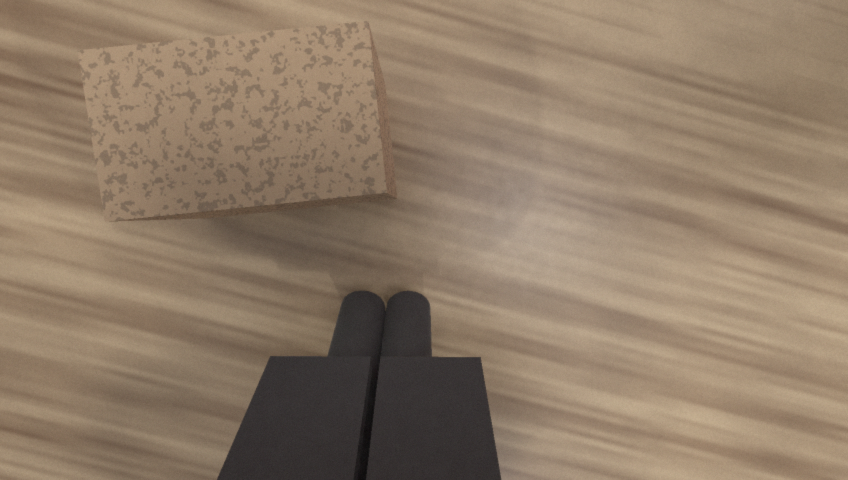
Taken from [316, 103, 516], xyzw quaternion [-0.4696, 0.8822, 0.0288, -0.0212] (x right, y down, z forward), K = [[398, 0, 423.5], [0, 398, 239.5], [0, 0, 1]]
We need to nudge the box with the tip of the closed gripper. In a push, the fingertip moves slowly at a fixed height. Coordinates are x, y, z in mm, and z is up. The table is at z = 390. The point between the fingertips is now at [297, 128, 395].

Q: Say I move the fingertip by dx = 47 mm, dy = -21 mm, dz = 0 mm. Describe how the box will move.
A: It slides, and turns counterclockwise by about 30° (seen from above).

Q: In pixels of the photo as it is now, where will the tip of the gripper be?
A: [355, 139]

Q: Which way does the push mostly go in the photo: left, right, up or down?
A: up

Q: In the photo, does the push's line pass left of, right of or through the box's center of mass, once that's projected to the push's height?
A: Right of it

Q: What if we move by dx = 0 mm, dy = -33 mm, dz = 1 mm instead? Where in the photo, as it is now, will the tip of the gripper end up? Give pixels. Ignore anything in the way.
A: [476, 248]

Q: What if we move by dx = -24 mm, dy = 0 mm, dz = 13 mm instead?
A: [431, 390]
